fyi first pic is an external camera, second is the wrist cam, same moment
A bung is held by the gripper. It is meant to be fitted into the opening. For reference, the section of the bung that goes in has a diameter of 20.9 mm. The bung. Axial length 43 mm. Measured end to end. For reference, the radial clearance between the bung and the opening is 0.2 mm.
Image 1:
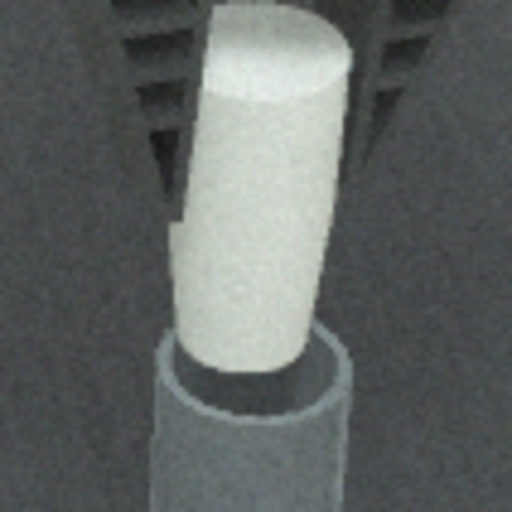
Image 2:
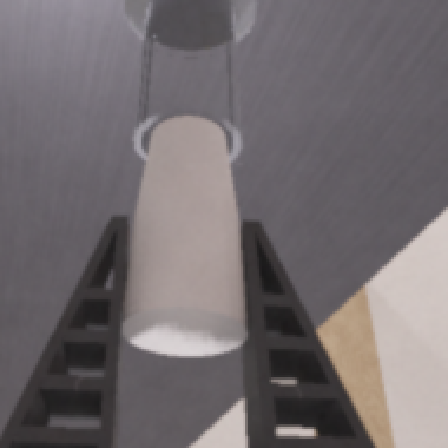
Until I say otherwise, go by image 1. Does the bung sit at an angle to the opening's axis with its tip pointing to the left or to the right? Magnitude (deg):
0.0°

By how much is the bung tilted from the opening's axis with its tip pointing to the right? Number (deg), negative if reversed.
0.0

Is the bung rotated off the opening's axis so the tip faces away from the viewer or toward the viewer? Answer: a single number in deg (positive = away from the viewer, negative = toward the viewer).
0.0

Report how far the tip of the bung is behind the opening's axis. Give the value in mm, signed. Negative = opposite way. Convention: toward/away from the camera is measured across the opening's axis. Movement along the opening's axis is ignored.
3.7

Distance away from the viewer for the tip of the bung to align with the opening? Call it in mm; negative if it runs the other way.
-3.7
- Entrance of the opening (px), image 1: (254, 363)
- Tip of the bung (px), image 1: (241, 332)
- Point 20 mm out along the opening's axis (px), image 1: (262, 234)
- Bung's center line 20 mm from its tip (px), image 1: (249, 204)
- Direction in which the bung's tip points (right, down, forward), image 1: [0.00, 0.87, 0.49]
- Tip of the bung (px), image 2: (188, 139)
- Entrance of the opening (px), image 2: (187, 143)
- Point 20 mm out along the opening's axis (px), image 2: (185, 221)
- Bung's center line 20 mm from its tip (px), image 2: (186, 218)
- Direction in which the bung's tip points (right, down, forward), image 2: [0.05, -0.73, 0.68]
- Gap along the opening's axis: 1.9 mm
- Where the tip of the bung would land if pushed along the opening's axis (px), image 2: (188, 132)
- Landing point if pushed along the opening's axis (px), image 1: (241, 344)
